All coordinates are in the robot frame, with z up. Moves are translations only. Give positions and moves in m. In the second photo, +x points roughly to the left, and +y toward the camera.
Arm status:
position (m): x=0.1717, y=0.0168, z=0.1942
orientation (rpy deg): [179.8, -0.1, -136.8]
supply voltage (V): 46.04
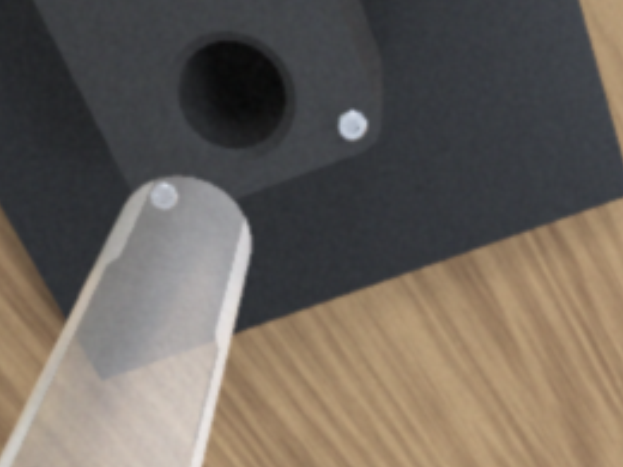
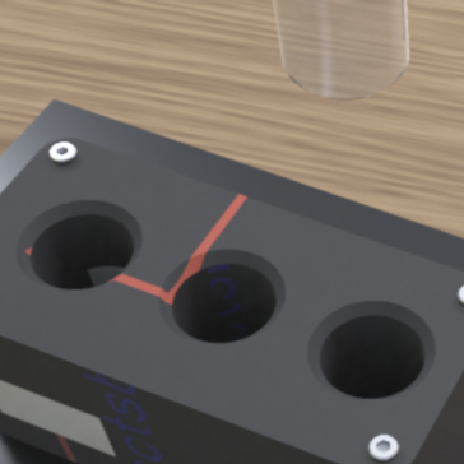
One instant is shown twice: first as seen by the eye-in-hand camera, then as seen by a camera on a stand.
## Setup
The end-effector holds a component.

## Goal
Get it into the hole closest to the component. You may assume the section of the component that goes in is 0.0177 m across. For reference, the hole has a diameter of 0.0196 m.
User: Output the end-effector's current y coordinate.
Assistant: 0.0168
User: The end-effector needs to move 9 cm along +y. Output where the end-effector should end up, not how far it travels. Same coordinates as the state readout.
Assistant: x=0.1717, y=0.1068, z=0.1942
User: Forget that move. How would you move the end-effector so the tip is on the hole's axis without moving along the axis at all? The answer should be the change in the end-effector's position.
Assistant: x=0.0008, y=0.0004, z=0.0000
